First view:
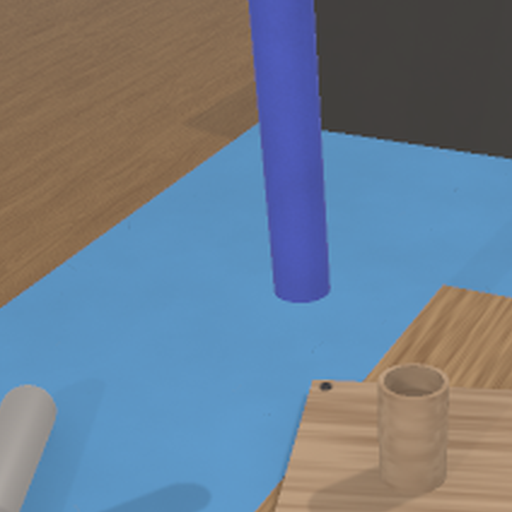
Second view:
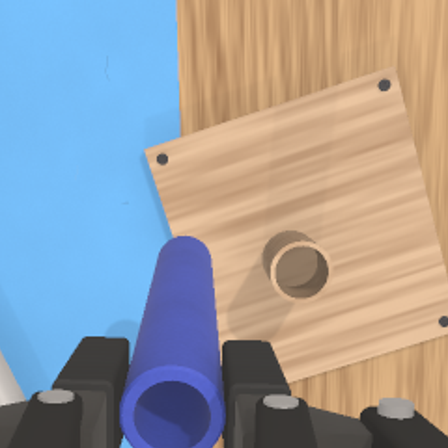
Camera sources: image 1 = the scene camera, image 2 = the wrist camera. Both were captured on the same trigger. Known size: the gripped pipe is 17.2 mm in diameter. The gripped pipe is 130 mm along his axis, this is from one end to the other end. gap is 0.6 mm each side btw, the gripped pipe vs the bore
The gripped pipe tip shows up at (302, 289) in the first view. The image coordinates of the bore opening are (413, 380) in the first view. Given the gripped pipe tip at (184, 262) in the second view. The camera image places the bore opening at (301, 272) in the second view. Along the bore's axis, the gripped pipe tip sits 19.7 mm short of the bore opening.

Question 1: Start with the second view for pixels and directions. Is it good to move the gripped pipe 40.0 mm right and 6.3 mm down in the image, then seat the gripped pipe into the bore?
Not yet. Swing the gripped pipe's tail end 3 degrees up in the image, pivoting on its tip. Then make that move, and push it straight in.
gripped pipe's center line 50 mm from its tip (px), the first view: (290, 133)
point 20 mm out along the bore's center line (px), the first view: (414, 322)
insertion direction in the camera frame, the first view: [-0.03, 0.81, 0.58]
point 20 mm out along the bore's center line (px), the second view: (309, 282)
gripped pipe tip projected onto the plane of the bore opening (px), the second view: (185, 254)
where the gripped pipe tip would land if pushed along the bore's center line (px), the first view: (304, 345)
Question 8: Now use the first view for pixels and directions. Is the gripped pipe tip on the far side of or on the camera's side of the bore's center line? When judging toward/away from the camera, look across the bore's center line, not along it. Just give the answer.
far side
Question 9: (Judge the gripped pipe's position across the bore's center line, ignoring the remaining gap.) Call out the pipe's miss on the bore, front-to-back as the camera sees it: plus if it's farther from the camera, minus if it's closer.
+22.7 mm
